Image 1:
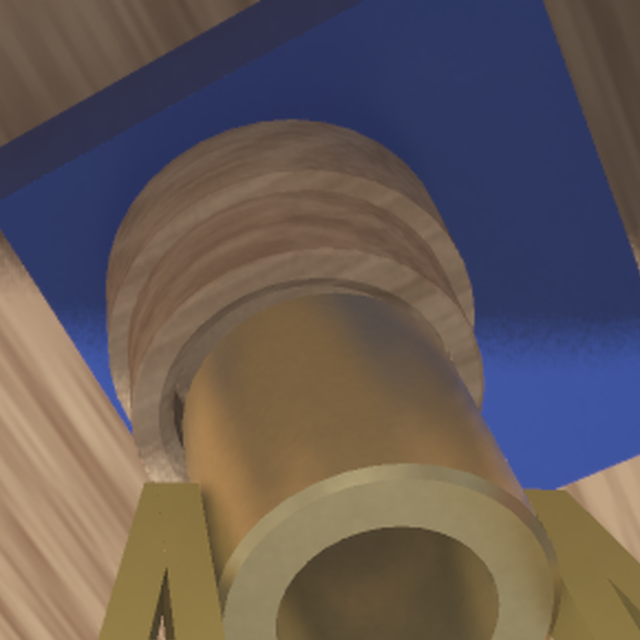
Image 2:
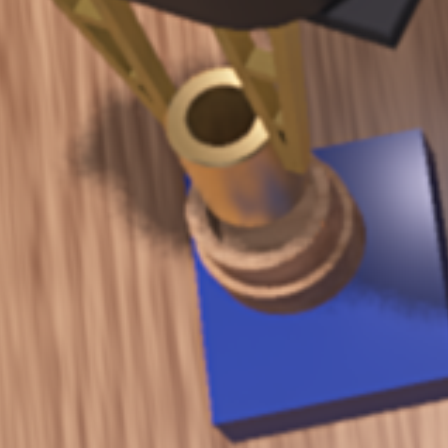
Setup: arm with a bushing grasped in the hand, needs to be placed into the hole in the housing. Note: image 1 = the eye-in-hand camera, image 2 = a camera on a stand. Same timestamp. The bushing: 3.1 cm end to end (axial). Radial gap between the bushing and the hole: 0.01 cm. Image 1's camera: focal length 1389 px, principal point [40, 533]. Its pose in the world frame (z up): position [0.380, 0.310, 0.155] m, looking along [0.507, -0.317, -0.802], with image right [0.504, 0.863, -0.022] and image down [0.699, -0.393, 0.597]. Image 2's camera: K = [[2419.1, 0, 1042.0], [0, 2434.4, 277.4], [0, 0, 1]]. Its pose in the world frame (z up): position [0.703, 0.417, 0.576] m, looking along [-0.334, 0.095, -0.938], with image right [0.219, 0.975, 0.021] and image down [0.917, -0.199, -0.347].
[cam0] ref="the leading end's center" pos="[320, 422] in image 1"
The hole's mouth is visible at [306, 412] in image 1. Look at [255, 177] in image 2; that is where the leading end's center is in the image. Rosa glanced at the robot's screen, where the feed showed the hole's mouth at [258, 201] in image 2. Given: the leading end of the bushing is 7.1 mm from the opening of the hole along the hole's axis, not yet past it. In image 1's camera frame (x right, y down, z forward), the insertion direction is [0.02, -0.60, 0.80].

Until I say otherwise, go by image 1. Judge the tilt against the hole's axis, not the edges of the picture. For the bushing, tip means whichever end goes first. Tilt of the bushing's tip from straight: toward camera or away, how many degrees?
Away, 4°
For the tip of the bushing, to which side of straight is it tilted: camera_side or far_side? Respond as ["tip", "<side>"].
["tip", "far_side"]
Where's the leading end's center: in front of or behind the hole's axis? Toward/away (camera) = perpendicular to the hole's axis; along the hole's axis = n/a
in front
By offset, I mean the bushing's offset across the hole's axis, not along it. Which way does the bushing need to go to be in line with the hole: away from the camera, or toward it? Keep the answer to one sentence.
It needs to go away from the camera.
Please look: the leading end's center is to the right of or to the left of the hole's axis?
right
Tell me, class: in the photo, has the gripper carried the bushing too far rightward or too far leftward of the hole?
It has carried it too far rightward.
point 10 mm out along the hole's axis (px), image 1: [320, 469]
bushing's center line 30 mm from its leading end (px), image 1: [384, 613]
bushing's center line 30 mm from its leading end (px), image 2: [222, 117]
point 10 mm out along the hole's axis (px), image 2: [246, 185]
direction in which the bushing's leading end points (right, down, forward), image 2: [-0.05, 0.41, 0.91]
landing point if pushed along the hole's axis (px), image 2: [263, 189]
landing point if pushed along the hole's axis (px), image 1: [310, 382]
